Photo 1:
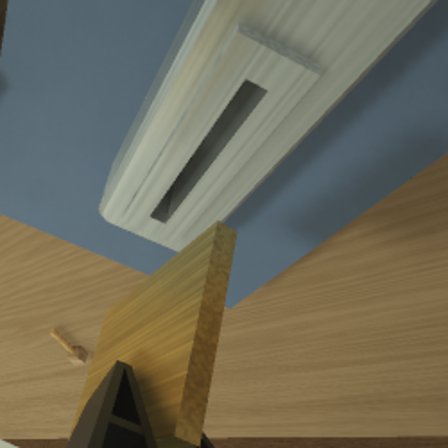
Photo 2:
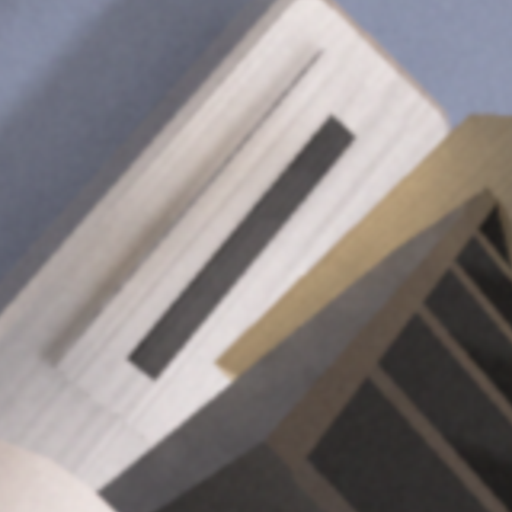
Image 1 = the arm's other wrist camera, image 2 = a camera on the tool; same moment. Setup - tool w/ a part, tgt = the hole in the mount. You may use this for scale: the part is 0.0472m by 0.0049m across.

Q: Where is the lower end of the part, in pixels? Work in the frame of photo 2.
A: (356, 246)
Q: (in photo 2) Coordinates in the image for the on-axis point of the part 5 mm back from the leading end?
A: (371, 250)
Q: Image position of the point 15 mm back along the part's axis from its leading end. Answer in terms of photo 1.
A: (146, 330)
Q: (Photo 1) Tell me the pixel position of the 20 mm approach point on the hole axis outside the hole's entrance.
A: (186, 222)
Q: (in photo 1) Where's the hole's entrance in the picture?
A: (198, 165)
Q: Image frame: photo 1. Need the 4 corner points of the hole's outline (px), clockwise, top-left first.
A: (245, 78), (268, 90), (165, 223), (149, 216)
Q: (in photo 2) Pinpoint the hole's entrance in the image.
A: (245, 244)
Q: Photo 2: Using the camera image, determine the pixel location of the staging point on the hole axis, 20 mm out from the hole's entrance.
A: (287, 254)
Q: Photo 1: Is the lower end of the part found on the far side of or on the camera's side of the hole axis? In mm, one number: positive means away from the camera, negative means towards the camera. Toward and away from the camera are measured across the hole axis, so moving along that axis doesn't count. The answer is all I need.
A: 4
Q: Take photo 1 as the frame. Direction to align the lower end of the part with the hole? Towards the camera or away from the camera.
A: Towards
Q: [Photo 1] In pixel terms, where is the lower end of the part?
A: (160, 278)
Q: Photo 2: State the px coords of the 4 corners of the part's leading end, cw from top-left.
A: (211, 362), (468, 113), (489, 140), (237, 389)
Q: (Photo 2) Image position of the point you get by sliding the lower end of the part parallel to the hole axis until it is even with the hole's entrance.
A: (273, 229)
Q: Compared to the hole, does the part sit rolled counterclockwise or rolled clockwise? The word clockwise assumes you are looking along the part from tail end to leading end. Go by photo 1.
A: Clockwise
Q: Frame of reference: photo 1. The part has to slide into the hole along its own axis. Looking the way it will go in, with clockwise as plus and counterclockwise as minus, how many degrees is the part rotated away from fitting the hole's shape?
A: +7°
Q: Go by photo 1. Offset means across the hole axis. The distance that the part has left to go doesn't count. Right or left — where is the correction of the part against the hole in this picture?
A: Right
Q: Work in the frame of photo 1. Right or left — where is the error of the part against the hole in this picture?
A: Left
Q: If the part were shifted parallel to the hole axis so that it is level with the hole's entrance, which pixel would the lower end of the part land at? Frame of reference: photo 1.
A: (183, 174)
